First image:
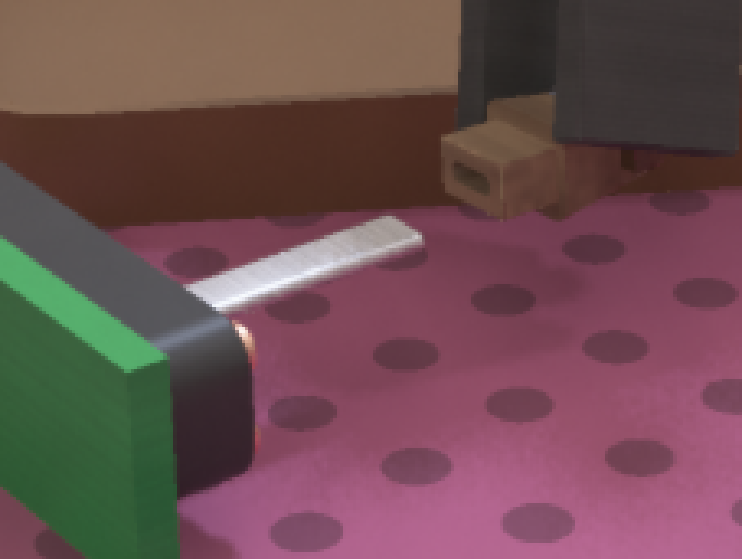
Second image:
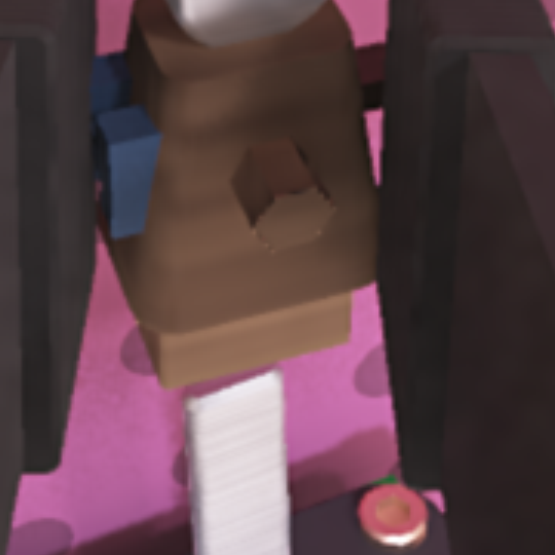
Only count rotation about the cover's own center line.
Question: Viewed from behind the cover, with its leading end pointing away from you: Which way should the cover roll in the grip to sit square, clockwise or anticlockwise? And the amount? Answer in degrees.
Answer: clockwise, 20 degrees
